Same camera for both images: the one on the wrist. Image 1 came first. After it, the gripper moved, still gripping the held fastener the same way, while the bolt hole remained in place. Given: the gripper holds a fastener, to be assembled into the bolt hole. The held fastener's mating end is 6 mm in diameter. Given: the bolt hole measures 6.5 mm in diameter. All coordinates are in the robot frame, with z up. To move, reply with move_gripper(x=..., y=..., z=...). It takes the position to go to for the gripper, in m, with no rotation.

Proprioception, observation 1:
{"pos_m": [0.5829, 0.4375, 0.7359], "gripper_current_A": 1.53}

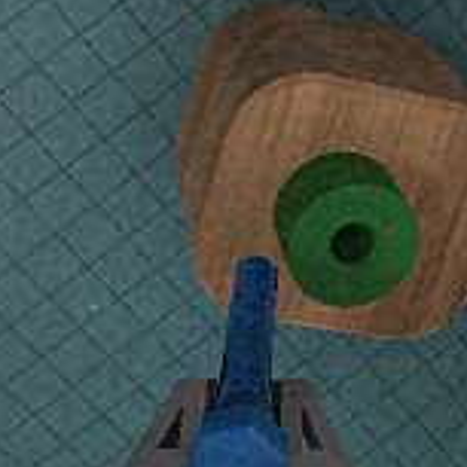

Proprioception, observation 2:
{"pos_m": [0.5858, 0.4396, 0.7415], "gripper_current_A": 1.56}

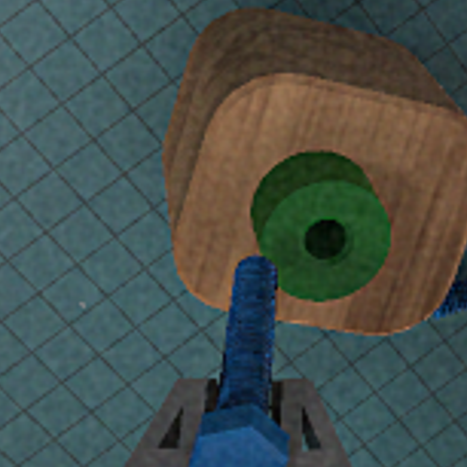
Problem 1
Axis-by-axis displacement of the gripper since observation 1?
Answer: [0.0029, 0.0021, 0.0056]

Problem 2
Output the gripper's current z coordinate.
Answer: 0.7415 m

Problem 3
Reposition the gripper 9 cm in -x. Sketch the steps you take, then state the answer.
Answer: Now at [0.5858, 0.4396, 0.7415]
Move by [-0.0900, 0.0000, 0.0000]
x: 0.5858 - 0.0900 = 0.4958
y: 0.4396 + 0.0000 = 0.4396
z: 0.7415 + 0.0000 = 0.7415
Answer: move_gripper(x=0.4958, y=0.4396, z=0.7415)

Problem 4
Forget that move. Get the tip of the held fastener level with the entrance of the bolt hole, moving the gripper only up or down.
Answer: move_gripper(x=0.5858, y=0.4396, z=0.7325)
